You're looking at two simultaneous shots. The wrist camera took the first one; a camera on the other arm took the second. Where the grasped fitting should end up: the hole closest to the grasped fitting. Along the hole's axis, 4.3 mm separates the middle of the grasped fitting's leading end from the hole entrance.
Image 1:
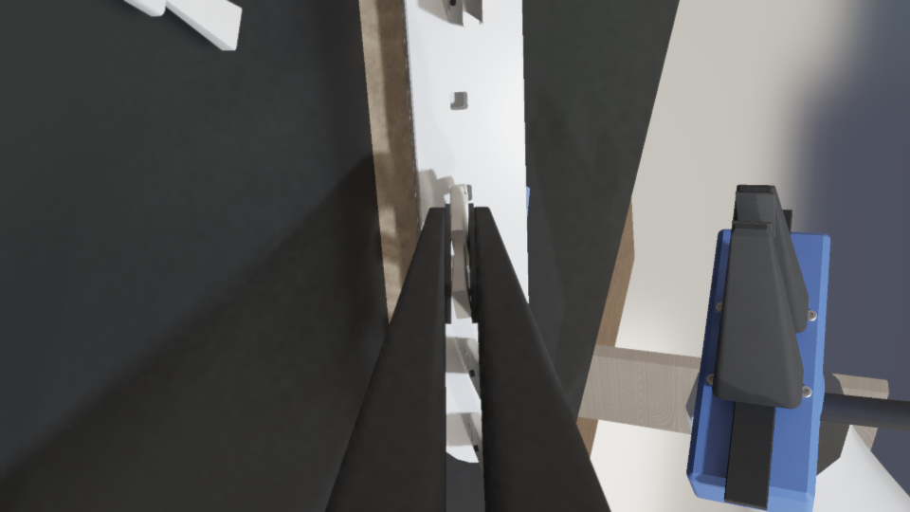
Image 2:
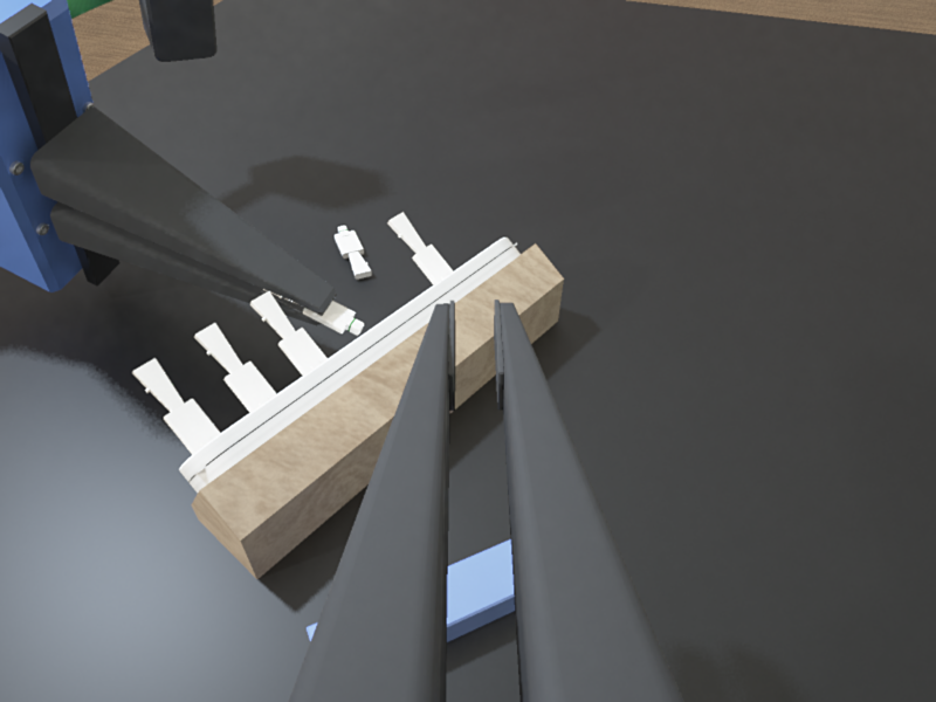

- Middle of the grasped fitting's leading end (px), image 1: x=458, y=190
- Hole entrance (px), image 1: x=463, y=193
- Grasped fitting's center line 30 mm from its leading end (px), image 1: x=460, y=274
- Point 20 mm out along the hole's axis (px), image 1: x=482, y=215
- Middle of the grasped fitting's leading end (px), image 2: x=360, y=329
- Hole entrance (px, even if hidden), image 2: x=365, y=339
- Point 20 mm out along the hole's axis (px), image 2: x=332, y=297
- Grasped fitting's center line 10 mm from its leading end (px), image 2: x=337, y=317
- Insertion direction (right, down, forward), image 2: [0.62, 0.78, 0.00]
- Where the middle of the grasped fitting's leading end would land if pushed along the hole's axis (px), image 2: x=367, y=338
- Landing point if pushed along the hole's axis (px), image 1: x=455, y=186
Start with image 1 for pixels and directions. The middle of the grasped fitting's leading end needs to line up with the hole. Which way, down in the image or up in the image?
Down
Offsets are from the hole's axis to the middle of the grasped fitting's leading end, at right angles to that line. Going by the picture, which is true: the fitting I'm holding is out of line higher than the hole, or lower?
higher
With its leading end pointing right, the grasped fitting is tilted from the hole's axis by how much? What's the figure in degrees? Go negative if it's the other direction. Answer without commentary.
10.4
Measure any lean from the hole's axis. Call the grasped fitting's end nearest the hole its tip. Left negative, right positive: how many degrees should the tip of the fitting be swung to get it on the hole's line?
-10.4°
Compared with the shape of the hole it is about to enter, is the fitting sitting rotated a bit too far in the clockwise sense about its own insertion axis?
No
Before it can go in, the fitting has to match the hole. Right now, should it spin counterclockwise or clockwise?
clockwise
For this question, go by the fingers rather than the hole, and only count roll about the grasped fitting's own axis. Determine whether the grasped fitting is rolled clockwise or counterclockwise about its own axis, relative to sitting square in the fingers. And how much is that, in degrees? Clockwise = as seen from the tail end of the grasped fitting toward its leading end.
Counterclockwise, 7.9°
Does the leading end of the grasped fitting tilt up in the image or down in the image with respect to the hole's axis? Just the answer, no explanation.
Up
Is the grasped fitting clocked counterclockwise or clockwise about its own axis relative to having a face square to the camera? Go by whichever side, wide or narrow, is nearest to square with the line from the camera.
Counterclockwise
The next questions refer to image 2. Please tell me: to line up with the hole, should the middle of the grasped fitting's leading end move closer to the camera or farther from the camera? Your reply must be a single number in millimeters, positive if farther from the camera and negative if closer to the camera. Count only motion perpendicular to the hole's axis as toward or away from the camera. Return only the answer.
-2.7
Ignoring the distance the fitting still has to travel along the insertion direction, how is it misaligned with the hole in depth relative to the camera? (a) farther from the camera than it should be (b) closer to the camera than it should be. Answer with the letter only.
a
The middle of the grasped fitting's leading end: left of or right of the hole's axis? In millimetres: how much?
Right, 0.8 mm
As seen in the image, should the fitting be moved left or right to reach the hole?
Left
